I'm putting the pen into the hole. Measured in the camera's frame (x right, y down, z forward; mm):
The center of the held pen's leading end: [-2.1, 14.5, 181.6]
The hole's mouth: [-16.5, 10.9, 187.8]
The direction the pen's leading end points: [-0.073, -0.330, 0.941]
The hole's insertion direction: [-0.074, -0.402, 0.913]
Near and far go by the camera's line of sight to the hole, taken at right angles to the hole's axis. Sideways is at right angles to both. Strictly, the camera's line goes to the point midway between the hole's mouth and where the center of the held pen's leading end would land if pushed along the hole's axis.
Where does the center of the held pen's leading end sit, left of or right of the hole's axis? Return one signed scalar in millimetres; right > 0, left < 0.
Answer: 14

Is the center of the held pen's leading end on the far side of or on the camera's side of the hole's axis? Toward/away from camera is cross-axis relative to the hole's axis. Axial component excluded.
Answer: Far side

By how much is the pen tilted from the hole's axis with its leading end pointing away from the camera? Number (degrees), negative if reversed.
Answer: 4.5
